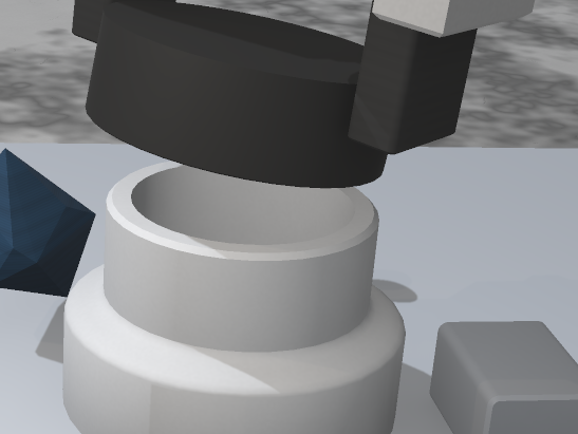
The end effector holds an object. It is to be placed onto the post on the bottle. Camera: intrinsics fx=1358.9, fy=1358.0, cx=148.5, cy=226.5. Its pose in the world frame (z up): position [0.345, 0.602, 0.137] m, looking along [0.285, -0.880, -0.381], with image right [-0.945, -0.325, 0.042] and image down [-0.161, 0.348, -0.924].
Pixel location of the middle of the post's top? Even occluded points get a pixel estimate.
(242, 200)

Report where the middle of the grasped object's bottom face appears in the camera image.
(234, 136)

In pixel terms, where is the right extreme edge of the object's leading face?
(382, 167)

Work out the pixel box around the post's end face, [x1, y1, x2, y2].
[112, 157, 373, 252]

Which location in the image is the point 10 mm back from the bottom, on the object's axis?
(245, 86)

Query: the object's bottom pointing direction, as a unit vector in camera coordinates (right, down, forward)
[-0.19, 0.93, 0.31]

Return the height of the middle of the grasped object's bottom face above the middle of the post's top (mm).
11

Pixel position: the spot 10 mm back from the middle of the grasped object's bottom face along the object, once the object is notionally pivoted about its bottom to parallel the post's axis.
(237, 86)

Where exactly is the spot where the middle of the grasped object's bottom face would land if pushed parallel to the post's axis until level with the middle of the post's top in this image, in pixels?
(230, 190)

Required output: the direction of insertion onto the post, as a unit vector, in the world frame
[0.00, 0.00, -1.00]

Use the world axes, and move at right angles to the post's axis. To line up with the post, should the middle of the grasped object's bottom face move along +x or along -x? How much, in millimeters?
4 mm -x

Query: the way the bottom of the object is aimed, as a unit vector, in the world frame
[0.12, 0.11, -0.99]

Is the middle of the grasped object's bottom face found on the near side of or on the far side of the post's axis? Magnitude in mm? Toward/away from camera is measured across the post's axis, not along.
5 mm to the far side

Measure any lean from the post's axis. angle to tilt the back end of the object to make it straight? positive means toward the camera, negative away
+4°

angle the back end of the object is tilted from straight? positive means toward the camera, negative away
-4°

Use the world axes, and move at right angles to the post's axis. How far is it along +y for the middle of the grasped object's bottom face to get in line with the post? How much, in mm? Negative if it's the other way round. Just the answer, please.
4
